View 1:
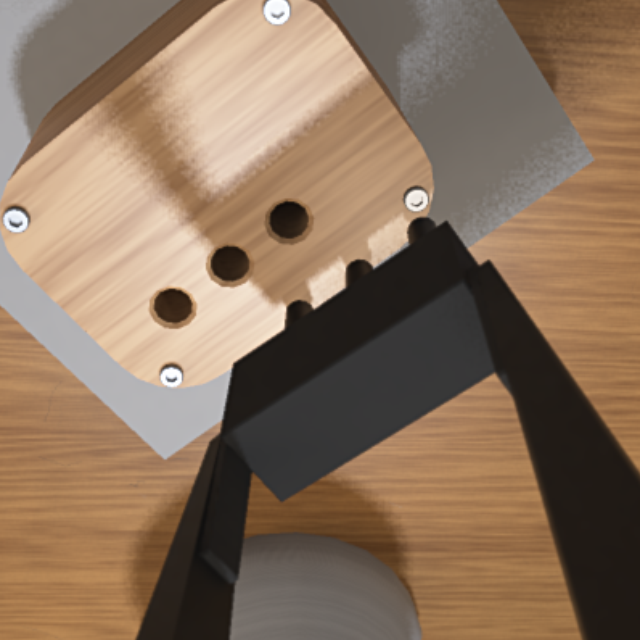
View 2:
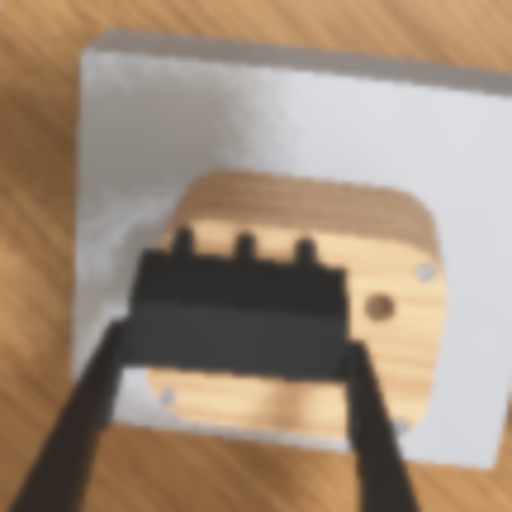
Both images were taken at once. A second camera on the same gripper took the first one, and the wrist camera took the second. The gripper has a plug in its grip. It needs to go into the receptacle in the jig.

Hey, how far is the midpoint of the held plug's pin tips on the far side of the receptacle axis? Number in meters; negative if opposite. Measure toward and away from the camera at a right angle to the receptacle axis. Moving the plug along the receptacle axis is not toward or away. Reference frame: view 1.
0.003
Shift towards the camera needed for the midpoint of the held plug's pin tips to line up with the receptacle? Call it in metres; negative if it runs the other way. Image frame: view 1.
0.003
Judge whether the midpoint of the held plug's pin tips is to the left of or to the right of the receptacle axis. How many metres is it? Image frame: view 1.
0.020 m right
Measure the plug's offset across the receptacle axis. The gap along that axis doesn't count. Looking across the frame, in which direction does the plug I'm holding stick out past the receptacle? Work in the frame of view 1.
To the right.
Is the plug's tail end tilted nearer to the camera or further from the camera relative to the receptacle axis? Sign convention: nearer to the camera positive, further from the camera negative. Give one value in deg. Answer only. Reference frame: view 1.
2
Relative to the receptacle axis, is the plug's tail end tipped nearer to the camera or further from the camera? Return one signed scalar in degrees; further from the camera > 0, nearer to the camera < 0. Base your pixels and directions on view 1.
-2
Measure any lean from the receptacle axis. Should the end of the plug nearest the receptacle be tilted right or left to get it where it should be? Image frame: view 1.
left
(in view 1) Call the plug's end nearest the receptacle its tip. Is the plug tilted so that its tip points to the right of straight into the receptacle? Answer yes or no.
yes
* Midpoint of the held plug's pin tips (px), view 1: [359, 272]
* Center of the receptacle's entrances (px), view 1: [230, 265]
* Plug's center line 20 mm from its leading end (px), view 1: [362, 329]
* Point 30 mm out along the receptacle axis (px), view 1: [232, 357]
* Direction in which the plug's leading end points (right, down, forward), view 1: [0.00, -0.48, 0.88]
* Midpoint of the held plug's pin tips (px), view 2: [246, 241]
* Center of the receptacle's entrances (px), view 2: [321, 302]
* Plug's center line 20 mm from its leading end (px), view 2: [241, 290]
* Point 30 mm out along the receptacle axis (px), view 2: [314, 371]
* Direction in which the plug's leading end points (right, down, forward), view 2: [0.06, -0.50, 0.87]
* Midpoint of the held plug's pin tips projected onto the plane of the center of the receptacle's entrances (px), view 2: [247, 235]
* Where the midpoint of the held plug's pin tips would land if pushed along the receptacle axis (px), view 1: [357, 263]
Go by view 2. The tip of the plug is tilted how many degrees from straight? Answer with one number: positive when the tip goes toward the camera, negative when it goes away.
+4°
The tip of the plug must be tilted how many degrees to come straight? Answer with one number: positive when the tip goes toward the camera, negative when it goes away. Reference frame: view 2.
-4°
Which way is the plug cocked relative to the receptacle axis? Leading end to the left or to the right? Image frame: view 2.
Left
